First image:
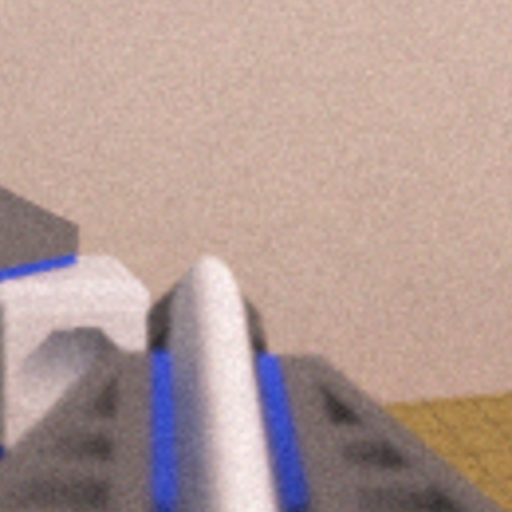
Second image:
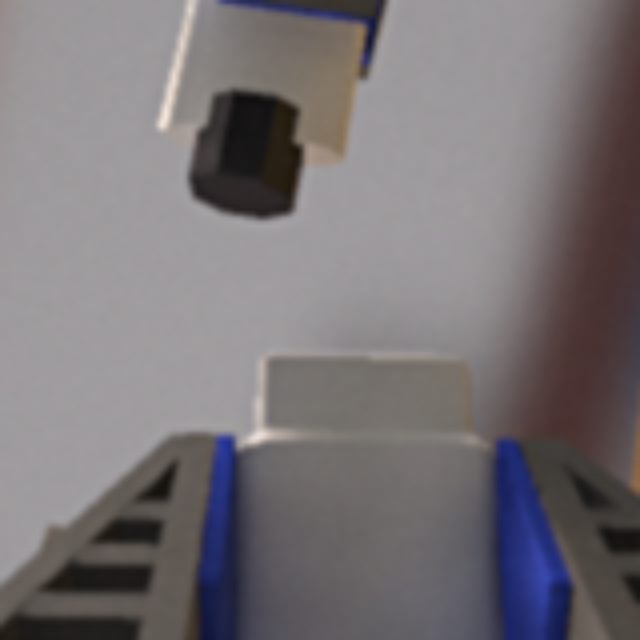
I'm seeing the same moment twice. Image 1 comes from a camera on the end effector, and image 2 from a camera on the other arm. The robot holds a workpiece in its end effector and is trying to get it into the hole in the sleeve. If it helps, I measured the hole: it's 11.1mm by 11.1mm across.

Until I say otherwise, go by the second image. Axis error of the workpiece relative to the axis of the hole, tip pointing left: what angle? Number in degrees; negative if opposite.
9.7
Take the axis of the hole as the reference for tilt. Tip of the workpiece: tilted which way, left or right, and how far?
9.7° to the left
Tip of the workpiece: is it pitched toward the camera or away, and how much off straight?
Away, 10.8°
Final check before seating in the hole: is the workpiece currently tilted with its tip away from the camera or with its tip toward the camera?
It is tilted with its tip 10.8° away from the camera.
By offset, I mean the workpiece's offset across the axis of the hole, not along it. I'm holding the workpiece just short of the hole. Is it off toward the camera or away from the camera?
It's off away from the camera.
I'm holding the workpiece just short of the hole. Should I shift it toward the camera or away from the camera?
I should shift it toward the camera.
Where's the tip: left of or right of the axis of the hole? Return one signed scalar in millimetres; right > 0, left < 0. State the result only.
-10.0
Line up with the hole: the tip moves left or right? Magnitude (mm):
10.0 mm right
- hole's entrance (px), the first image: (76, 380)
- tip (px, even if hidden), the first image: (202, 331)
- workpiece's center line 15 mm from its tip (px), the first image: (209, 408)
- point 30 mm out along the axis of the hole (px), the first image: (126, 477)
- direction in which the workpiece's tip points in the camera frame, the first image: [0.00, -0.36, 0.93]
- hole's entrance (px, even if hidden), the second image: (358, 392)
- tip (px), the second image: (240, 199)
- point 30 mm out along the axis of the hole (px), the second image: (355, 73)
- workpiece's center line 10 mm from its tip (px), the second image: (261, 97)
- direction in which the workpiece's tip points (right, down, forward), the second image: [-0.19, 0.96, -0.20]
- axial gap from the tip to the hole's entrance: 22.2 mm
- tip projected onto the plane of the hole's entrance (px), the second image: (233, 428)
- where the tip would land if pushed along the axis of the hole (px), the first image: (152, 283)
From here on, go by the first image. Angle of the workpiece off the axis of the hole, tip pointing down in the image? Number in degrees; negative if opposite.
-9.5
